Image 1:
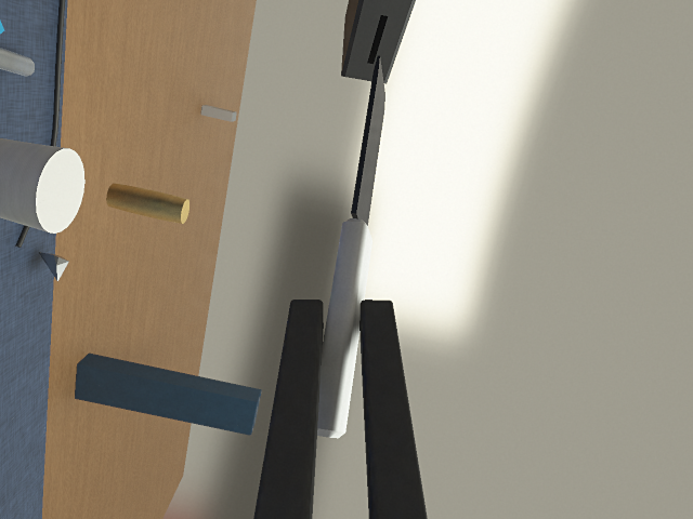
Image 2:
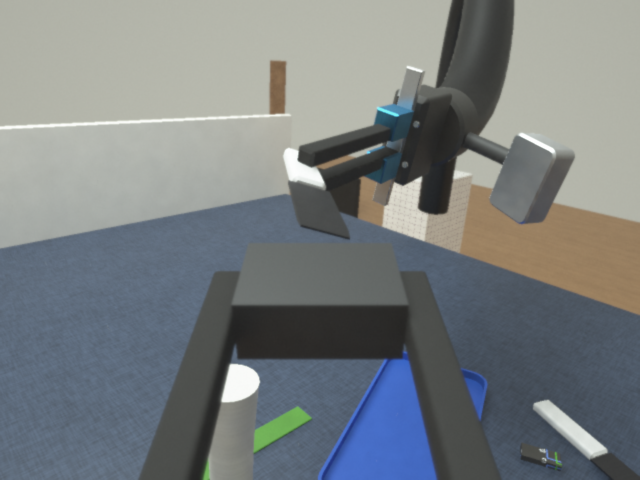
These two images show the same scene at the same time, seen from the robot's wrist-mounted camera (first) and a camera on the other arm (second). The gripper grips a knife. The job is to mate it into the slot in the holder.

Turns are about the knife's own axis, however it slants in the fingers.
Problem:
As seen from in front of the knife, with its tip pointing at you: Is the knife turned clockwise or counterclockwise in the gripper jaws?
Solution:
Clockwise

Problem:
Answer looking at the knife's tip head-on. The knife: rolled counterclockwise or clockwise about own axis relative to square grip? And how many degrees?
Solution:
Clockwise, 10 degrees

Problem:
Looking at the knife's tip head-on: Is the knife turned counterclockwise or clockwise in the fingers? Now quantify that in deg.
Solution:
Clockwise, 10 degrees

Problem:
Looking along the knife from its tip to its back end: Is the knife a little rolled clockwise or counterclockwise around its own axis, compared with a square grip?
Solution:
Clockwise
